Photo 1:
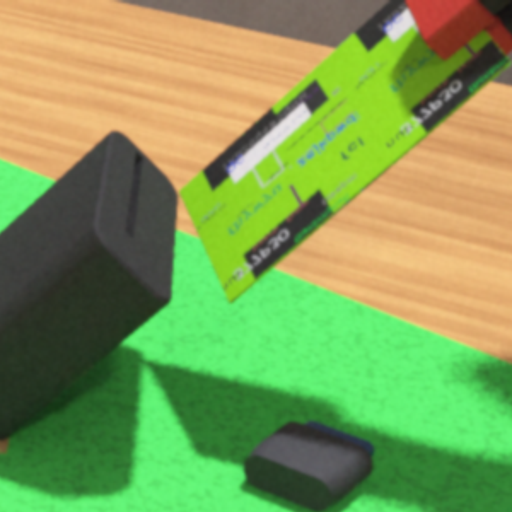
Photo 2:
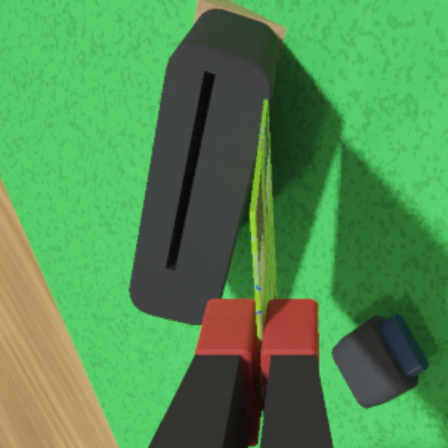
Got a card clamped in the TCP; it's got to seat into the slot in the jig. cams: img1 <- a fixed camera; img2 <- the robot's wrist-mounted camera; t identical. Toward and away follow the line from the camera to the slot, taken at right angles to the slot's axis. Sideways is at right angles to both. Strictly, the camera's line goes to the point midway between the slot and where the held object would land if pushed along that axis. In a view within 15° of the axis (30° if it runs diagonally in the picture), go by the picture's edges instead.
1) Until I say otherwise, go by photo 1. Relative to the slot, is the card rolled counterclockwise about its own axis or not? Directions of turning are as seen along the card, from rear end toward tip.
yes

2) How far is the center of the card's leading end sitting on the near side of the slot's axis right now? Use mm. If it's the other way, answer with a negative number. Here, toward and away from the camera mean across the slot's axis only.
-6

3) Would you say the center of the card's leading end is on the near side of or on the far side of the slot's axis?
far side

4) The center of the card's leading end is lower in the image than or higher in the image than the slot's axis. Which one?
lower

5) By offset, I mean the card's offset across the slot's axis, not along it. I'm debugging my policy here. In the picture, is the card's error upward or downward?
Downward

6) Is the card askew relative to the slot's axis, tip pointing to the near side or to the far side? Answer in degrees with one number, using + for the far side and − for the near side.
-4

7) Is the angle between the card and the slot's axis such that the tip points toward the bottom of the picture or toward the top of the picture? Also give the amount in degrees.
1° down
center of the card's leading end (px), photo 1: (203, 245)
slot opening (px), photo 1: (134, 192)
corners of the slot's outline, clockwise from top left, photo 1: (136, 151), (143, 158), (133, 239), (125, 231)
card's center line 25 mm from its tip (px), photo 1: (276, 180)
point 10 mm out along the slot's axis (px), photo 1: (163, 167)
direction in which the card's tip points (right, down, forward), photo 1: [-0.71, 0.62, 0.34]
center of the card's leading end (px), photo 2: (271, 205)
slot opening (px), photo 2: (188, 179)
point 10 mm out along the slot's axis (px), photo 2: (183, 193)
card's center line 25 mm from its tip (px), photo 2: (269, 238)
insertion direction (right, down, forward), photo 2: [-0.03, -0.57, 0.82]
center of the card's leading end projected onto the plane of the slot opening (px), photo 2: (271, 201)
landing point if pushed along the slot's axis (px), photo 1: (194, 252)
